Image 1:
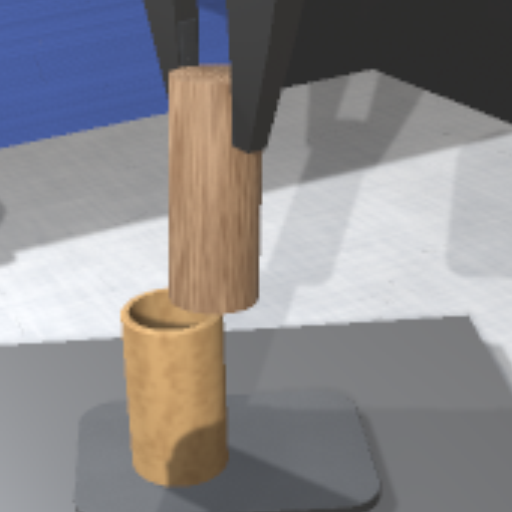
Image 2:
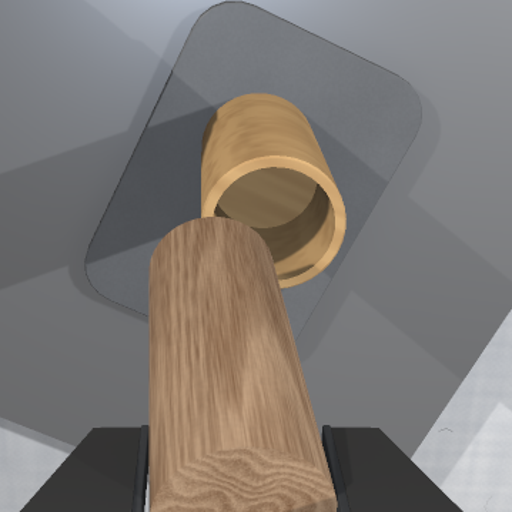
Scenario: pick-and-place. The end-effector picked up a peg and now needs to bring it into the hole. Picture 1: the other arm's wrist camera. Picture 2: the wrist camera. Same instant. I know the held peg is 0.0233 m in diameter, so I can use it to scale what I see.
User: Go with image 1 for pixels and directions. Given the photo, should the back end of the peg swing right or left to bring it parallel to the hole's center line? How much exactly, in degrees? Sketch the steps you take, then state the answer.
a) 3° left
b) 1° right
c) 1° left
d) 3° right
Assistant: Tip at (213, 297)
50 mm back along its center line: (216, 108)
If it were straight, that would be at (206, 113)
The difference has a component of 10.4 px right
At about 4.13 px/mm, that's 10.4 / 4.13 = 2.5 mm
Its back end leans asin(2.5 / 50) = 3° that way, so its tip points left
So: a
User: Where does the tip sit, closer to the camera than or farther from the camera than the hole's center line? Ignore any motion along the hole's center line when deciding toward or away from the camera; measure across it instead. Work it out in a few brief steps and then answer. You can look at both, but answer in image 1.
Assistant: Image 1: tip at (213, 297), hole at (171, 309)
Image 2: tip at (211, 272), hole at (273, 225)
Let g be the gap along the axis, d the offset away from image 1's camera, and s the offset to the right in image 1
s ≈ 11.4 mm
In image 1 it looks 2.5 mm out along the axis: 0.89 g + 0.46 d - 0.01 s = 2.5
In image 2 it looks -13.1 mm across the axis (right is positive): 0.77 d - 0.64 s = -13.1
Solving: g = 6.8 mm, d = -7.5 mm
So: Closer
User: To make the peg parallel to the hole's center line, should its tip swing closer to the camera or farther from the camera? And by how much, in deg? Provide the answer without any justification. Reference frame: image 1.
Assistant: Farther, 5°
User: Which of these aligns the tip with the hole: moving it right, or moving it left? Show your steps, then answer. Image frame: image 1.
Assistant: Tip at (213, 297), hole at (171, 309)
Gap along the axis ≈ 6.9 mm
Pushed straight in, it lands at (214, 320)
Its miss has a component of 42.5 px right
Scale that way ≈ 3.74 px/mm
Offset = 42.5 / 3.74 = 11.4 mm
So: Left
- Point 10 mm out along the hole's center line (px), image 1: (169, 276)
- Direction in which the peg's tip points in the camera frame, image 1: [0.03, 0.92, 0.40]
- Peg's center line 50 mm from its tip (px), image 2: (237, 469)
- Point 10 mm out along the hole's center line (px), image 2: (278, 246)
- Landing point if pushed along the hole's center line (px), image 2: (211, 256)
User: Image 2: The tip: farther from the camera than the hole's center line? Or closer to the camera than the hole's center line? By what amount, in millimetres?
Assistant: Farther, 5.2 mm
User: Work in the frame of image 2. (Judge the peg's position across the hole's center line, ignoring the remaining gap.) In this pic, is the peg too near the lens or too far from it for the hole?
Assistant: Too far
